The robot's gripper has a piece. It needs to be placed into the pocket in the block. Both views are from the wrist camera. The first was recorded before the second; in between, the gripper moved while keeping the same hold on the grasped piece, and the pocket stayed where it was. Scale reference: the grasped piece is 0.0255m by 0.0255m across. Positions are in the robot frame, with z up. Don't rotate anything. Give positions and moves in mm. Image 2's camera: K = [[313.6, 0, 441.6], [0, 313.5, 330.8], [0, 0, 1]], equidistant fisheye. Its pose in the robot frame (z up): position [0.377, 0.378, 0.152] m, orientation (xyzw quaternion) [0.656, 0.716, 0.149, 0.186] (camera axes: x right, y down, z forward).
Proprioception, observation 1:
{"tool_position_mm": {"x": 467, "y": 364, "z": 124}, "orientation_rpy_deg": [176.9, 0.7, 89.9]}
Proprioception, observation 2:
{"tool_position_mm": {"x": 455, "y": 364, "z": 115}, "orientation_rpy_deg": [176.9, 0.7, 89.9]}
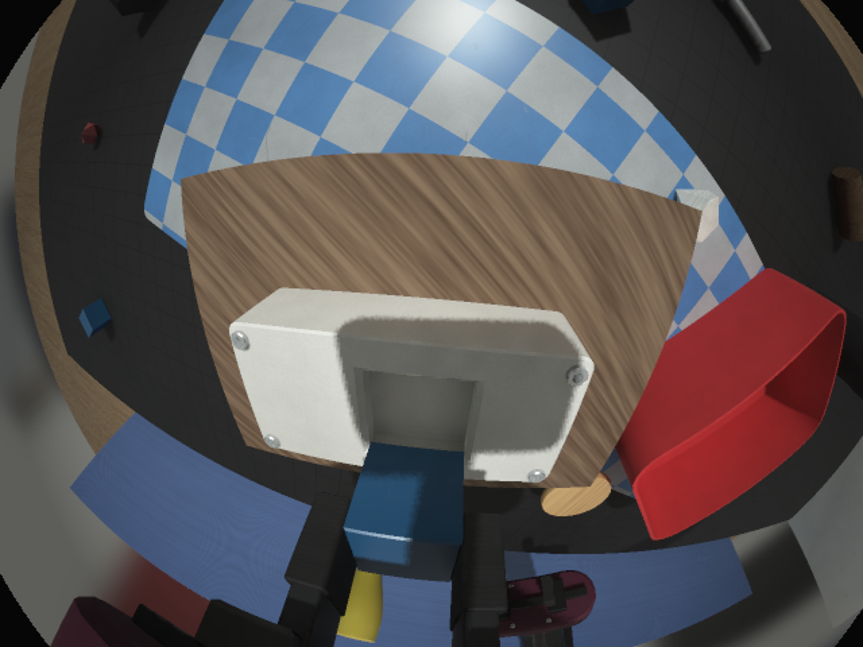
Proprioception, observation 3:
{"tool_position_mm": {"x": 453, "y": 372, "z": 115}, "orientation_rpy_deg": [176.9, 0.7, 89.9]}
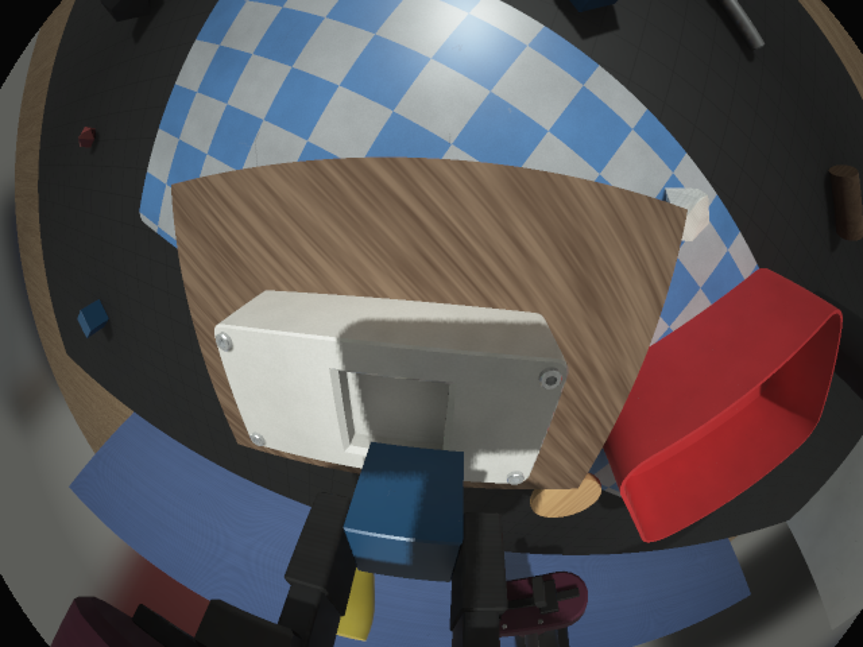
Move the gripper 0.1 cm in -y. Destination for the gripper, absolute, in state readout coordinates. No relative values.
{"x": 453, "y": 371, "z": 115}
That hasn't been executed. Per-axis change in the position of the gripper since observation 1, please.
{"x": -14, "y": 8, "z": -9}
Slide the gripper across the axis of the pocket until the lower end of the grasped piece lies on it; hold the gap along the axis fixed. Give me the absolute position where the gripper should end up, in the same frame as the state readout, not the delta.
{"x": 444, "y": 363, "z": 115}
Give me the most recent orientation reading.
[176.9, 0.7, 89.9]
